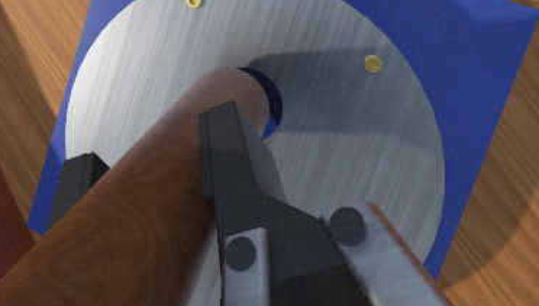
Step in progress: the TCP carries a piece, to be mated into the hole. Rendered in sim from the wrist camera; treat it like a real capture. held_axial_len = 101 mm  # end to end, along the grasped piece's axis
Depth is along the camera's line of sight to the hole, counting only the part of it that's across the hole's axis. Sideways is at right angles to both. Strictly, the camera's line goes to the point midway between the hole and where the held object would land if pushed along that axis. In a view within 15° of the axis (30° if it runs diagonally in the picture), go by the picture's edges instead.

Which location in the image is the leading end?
(228, 106)

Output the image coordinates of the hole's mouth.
(243, 105)

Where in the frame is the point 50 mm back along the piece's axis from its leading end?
(172, 190)

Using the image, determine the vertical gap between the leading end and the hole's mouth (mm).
11.3 mm

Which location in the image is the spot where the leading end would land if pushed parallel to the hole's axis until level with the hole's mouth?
(235, 96)

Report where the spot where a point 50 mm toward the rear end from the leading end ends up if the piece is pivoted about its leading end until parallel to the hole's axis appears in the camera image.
(179, 180)

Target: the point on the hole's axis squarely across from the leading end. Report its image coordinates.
(237, 117)

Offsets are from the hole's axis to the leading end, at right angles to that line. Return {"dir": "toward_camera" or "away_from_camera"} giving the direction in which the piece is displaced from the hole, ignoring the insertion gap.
{"dir": "toward_camera"}

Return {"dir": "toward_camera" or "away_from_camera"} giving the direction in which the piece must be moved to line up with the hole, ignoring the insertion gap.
{"dir": "away_from_camera"}

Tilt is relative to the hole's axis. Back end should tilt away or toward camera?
toward

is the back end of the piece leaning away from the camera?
yes

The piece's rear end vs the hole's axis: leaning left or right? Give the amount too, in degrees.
Left, 0.4 degrees

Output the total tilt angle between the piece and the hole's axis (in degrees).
3.0 degrees
